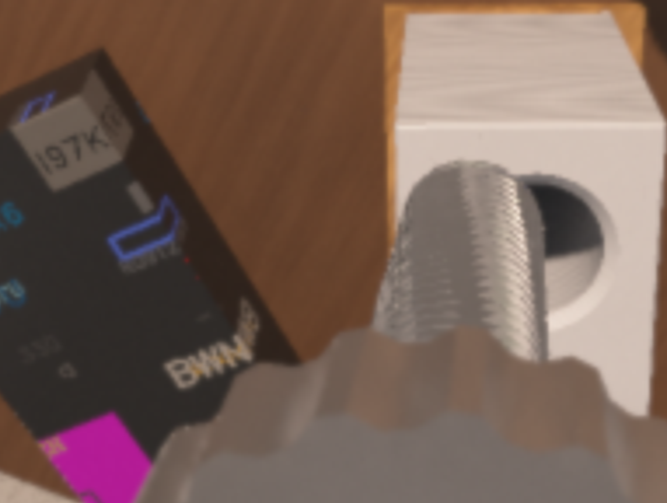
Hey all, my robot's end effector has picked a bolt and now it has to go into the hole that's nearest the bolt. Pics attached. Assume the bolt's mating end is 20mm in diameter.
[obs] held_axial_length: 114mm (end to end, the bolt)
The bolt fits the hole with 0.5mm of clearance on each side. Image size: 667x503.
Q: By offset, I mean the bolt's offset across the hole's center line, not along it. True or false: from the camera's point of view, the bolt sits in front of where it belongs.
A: True

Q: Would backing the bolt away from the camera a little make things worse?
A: No

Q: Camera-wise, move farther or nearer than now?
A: Farther

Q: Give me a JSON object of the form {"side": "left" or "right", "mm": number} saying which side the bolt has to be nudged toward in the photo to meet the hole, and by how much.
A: {"side": "right", "mm": 9}

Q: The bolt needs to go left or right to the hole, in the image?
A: Right

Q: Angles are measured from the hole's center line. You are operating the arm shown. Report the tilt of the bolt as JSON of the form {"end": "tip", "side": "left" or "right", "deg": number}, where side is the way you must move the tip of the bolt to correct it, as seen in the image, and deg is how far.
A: {"end": "tip", "side": "left", "deg": 3}

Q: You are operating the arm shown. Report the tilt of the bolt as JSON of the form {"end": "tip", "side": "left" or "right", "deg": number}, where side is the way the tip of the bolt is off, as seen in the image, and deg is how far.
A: {"end": "tip", "side": "right", "deg": 3}

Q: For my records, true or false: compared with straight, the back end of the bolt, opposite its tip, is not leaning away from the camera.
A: True
